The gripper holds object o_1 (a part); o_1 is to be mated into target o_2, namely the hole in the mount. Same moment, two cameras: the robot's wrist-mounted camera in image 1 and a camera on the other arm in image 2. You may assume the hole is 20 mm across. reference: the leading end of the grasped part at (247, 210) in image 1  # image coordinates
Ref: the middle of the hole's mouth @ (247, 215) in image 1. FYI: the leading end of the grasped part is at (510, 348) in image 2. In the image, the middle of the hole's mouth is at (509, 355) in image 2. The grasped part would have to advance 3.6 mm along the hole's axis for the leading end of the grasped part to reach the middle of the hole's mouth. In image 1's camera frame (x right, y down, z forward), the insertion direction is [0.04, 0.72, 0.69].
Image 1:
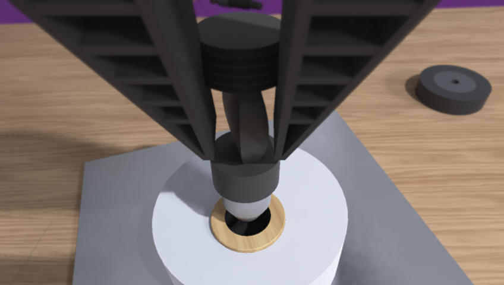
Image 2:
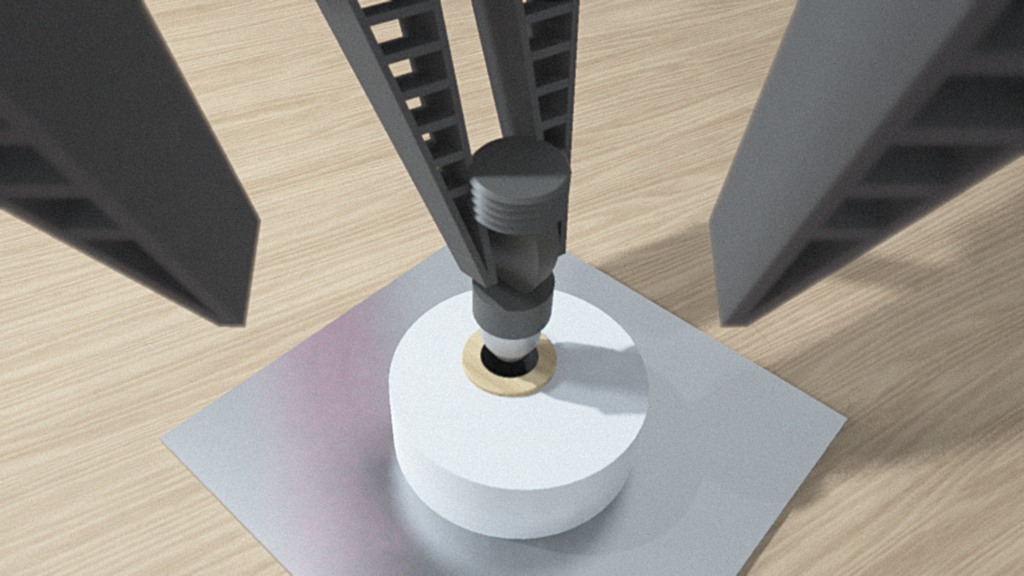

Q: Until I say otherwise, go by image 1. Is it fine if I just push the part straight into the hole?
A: Not yet. Tilt the part's tail end 3° left and 2° towards the camera, pivoting on its bottom. Then guide it straight in.
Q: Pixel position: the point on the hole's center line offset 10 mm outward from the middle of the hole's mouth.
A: (246, 201)
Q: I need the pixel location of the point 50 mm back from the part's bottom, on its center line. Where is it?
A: (243, 114)
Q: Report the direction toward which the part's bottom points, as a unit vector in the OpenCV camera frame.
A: [0.00, 0.75, 0.66]
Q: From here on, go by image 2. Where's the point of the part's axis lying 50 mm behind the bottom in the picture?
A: (515, 242)
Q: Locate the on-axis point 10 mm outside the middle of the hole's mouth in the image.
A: (510, 335)
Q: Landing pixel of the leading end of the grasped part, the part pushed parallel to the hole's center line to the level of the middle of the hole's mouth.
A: (509, 355)
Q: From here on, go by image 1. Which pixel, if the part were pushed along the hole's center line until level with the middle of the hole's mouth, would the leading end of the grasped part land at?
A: (247, 215)
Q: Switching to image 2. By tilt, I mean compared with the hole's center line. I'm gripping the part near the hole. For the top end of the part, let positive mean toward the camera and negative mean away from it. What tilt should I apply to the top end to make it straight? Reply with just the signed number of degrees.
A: -4
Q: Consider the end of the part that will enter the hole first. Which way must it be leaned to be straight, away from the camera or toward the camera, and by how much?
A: Toward the camera, 4°
